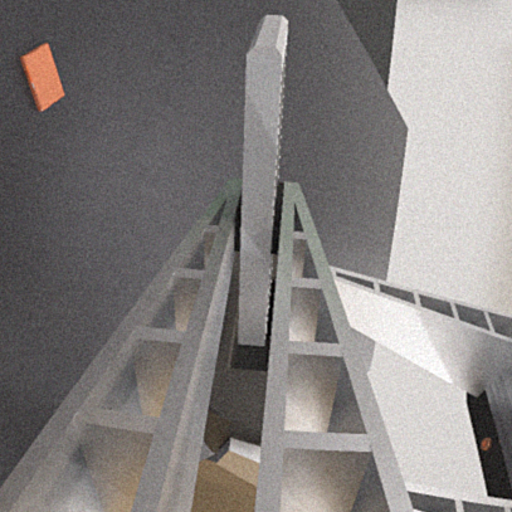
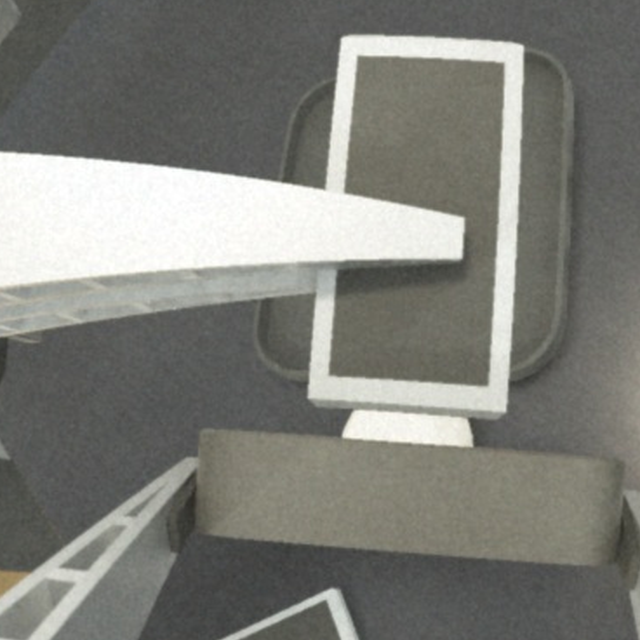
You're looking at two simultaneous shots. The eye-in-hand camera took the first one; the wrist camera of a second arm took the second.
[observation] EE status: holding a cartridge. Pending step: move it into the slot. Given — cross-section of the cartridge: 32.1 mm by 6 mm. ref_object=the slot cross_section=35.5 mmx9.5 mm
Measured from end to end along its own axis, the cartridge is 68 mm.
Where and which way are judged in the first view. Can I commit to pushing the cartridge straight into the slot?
Yes. It's lined up and straight, so guide it straight in.
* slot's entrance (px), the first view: (256, 318)
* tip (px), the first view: (256, 304)
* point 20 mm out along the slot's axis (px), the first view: (259, 255)
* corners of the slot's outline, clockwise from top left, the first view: (244, 275), (277, 278), (270, 370), (229, 366)
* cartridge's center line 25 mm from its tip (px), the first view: (261, 220)
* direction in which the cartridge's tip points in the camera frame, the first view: [-0.04, 0.87, 0.49]
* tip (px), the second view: (406, 413)
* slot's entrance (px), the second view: (404, 442)
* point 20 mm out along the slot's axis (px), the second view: (413, 322)
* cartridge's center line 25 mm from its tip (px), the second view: (417, 265)
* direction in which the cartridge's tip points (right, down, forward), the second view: [-0.07, 1.00, 0.07]
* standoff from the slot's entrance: 5 mm
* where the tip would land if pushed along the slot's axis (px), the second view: (404, 442)
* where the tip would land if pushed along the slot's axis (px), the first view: (256, 318)

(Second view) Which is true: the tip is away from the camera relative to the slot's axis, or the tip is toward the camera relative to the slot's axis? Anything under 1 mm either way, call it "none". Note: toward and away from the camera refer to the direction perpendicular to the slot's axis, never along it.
none
